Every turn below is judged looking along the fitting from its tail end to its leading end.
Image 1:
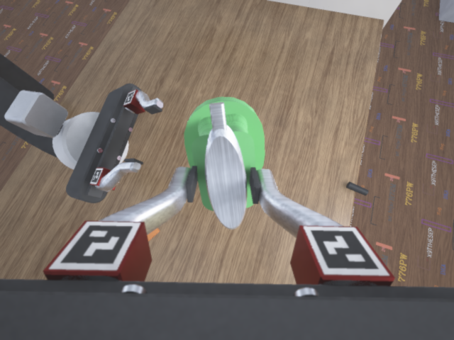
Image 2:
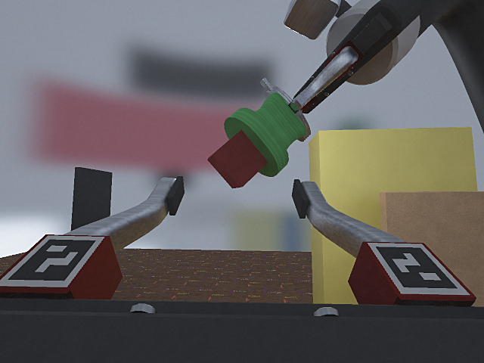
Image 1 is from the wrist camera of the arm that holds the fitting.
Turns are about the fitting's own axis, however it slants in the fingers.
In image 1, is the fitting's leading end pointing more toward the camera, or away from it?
Away
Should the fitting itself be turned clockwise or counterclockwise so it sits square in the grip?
Clockwise
